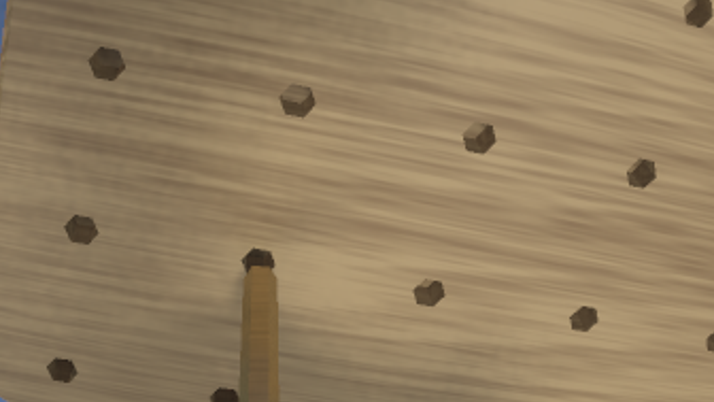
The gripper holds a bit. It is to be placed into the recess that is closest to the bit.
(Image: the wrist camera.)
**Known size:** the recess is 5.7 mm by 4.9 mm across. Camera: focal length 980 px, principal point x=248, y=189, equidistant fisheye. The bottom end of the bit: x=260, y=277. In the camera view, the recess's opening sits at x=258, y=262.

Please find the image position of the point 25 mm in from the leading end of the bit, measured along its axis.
x=259, y=378
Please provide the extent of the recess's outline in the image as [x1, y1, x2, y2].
[241, 248, 275, 277]
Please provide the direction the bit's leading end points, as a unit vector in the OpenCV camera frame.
[0.02, -0.48, 0.88]
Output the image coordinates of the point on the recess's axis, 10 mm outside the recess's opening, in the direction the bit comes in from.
x=259, y=294
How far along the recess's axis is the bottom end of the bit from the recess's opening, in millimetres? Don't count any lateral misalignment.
4 mm
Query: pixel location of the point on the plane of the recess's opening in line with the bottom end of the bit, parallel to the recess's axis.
x=260, y=266
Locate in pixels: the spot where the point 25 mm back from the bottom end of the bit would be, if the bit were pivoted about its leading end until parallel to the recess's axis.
x=262, y=369
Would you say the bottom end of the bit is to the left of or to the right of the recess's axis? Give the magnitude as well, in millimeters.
0 mm
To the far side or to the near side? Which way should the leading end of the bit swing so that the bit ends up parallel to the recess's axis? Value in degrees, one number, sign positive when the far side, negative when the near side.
4
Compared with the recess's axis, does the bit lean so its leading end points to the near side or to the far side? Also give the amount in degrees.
near side, 4°
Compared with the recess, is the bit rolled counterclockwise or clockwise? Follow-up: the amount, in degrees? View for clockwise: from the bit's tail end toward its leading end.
counterclockwise, 12°
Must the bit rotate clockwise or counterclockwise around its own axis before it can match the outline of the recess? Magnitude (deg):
clockwise, 12°
